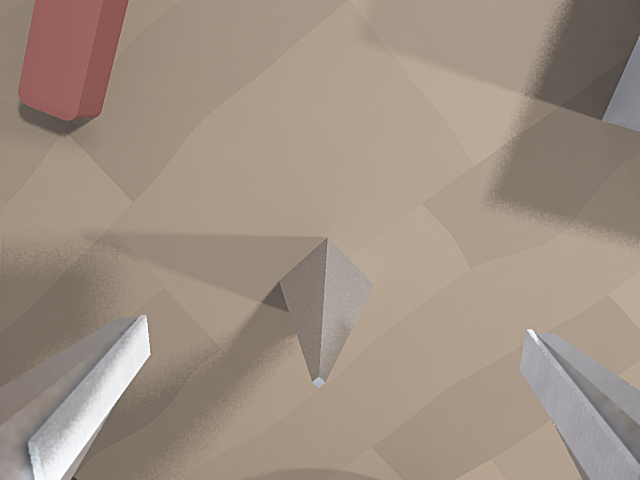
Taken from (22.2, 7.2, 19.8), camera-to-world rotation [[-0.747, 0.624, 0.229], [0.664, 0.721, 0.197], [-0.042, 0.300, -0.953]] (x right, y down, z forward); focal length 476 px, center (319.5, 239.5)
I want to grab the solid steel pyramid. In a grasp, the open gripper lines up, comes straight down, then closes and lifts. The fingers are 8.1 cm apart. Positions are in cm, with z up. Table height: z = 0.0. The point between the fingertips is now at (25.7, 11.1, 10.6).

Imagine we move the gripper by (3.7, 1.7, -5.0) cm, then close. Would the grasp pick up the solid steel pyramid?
No.
